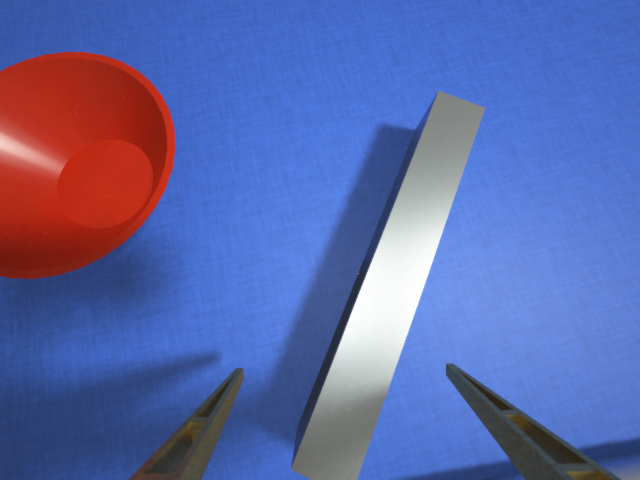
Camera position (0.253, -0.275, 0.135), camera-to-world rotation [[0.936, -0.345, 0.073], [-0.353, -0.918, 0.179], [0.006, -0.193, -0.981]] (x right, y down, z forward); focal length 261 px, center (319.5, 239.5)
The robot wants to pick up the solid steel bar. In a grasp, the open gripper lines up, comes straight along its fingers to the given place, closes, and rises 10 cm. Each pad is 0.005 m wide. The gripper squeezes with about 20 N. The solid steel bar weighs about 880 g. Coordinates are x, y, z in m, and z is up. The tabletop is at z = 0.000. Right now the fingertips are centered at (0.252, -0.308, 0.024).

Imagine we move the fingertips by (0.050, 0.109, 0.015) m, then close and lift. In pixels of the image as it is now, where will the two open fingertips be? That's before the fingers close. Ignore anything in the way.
(268, 80) and (455, 78)

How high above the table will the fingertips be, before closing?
0.039 m

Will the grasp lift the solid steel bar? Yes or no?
No

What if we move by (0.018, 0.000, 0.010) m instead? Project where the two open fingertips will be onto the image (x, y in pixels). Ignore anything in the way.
(283, 363) and (504, 358)

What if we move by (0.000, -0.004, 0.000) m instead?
(246, 384) and (450, 380)
